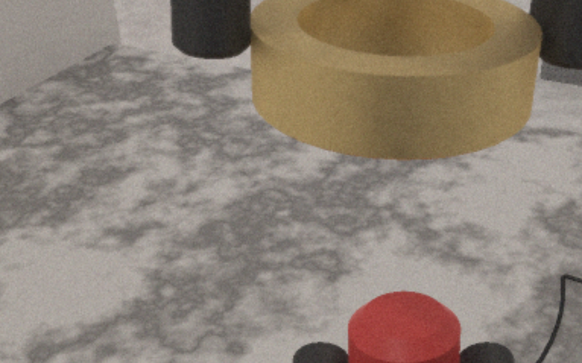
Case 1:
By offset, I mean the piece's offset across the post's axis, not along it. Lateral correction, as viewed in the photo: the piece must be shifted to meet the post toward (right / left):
Right

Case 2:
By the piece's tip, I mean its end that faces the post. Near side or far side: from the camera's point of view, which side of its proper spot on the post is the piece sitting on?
Far side

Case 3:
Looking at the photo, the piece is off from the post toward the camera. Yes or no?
No

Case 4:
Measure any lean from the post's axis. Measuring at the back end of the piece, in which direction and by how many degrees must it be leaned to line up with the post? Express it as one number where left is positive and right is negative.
+3°

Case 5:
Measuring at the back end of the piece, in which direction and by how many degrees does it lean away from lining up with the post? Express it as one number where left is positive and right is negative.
-3°

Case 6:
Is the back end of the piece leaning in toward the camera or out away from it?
toward

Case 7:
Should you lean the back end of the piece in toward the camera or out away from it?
away

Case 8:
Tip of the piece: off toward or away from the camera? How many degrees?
Away, 2°
